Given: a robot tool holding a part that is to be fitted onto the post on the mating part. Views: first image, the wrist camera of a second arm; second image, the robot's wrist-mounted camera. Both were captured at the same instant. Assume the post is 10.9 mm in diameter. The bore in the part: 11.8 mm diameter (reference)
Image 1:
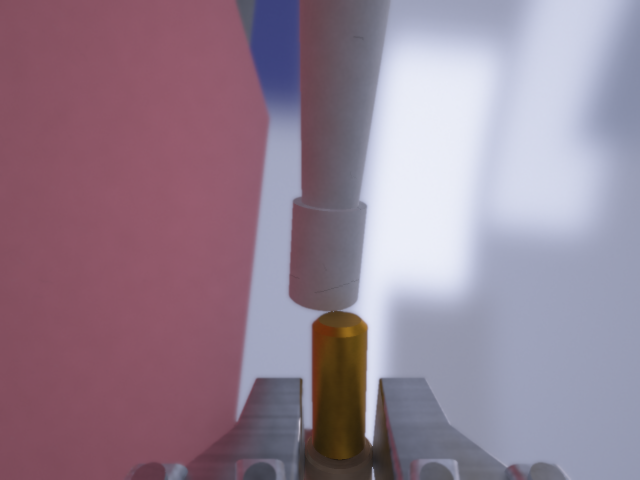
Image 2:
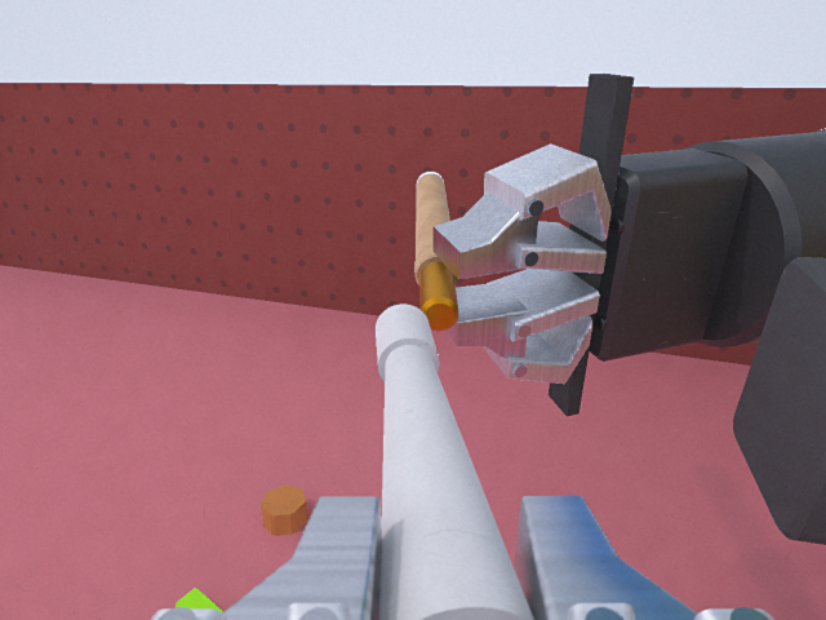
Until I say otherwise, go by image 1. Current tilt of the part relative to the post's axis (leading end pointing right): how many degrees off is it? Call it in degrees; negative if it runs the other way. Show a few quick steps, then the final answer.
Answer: Leading end at x=323, y=295
50 mm back along its center line: x=341, y=42
If it were straight, that would be at x=323, y=48
The difference has a component of 18.1 px right
At about 5.37 px/mm, that's 18.1 / 5.37 = 3.4 mm
Its back end leans asin(3.4 / 50) = 4° that way, so its leading end points left
=> -4

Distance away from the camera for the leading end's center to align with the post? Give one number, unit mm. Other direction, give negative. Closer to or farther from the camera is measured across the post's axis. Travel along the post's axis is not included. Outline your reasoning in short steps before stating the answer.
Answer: Image 1: leading end at x=323, y=295, post at x=339, y=318
Image 2: leading end at x=402, y=328, post at x=439, y=316
Let g be the gap along the axis, d the offset away from image 1's camera, and s the offset to the right in image 1
s ≈ -3.4 mm
In image 1 it looks 4.8 mm out along the axis: 0.93 g + 0.38 d + 0.01 s = 4.8
In image 2 it looks -10.7 mm across the axis (right is positive): -1.0 d + 0.1 s = -10.7
Solving: g = 1.0 mm, d = 10.4 mm
=> -10.4

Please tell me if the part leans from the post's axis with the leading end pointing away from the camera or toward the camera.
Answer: away
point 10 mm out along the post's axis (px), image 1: x=340, y=268
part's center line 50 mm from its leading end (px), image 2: x=422, y=441
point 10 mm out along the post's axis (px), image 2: x=441, y=334
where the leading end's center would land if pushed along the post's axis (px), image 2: x=402, y=326
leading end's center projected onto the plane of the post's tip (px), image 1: x=323, y=300

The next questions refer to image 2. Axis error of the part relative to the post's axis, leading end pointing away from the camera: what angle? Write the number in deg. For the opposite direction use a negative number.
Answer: 4

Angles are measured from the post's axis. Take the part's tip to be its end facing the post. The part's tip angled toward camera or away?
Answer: away
